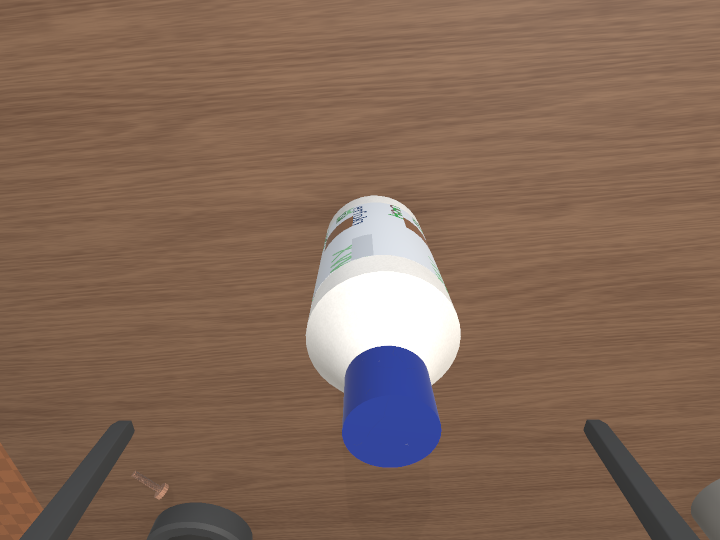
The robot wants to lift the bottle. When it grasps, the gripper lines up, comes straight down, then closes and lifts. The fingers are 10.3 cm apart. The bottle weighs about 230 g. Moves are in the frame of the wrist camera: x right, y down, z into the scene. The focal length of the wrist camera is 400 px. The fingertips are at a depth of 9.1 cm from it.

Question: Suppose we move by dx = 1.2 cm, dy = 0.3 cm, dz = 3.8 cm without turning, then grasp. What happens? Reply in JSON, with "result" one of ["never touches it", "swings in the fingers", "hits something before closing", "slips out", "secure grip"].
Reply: {"result": "secure grip"}

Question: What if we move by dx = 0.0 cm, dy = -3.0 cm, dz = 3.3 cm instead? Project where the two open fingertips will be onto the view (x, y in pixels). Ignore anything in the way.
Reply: (193, 288) and (524, 287)

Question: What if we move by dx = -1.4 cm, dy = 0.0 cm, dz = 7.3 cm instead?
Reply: (200, 356) and (450, 356)
